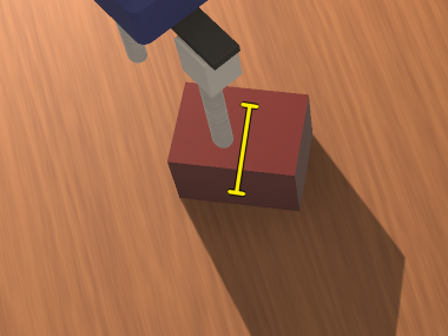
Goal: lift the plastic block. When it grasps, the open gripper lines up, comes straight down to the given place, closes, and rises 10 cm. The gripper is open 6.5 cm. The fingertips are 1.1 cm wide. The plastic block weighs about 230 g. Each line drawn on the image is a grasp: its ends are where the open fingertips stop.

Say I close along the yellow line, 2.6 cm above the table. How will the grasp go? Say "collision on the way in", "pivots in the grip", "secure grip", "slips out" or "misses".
secure grip
